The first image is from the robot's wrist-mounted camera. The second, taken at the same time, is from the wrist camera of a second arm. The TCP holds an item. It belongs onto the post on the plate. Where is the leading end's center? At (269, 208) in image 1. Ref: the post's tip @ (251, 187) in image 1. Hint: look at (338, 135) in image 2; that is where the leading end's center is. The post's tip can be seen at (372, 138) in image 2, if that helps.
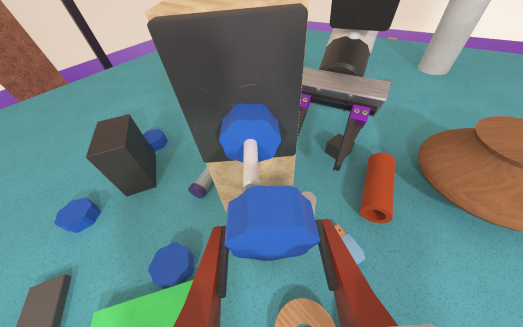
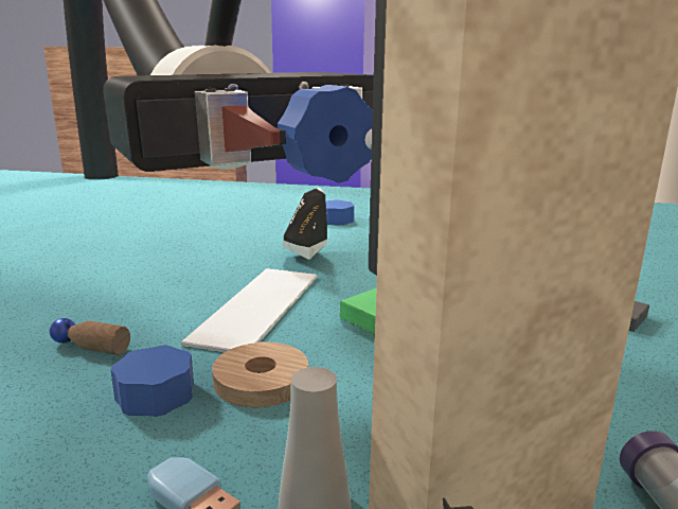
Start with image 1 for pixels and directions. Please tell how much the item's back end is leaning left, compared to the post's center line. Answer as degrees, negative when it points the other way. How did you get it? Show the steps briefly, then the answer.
Leading end at (269, 208)
10 mm back along its center line: (271, 230)
If it were straight, that would be at (271, 230)
The difference has a component of 0.0 px right
At about 2.56 px/mm, that's 0.0 / 2.56 = 0.0 mm
Its back end leans asin(0.0 / 10) = 0° that way
So: 0

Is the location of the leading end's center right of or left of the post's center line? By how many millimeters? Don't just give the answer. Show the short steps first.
Leading end at (269, 208), post at (251, 187)
Gap along the axis ≈ 11.4 mm
Pushed straight on, it lands at (267, 186)
Its miss has a component of 16.2 px right
Scale that way ≈ 2.16 px/mm
Offset = 16.2 / 2.16 = 7.5 mm
So: 7.5 mm right

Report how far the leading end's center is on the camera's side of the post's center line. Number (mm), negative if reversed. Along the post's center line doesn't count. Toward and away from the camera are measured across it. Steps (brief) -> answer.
Image 1: leading end at (269, 208), post at (251, 187)
Image 2: leading end at (338, 135), post at (372, 138)
Let g be the gap along the axis, d the offset away from image 1's camera, and s the offset to the right in image 1
s ≈ 7.5 mm
In image 1 it looks 8.9 mm out along the axis: 0.81 g + 0.58 d - 0.03 s = 8.9
In image 2 it looks 1.8 mm across the axis (down is positive): 0.96 d + 0.28 s = 1.8
Solving: g = 11.5 mm, d = -0.3 mm
So: 0.3
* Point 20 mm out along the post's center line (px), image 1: (251, 228)
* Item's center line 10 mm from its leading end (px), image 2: (325, 132)
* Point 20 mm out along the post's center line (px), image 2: (345, 132)
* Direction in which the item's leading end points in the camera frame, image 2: [0.48, 0.29, -0.82]
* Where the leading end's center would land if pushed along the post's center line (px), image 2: (354, 139)
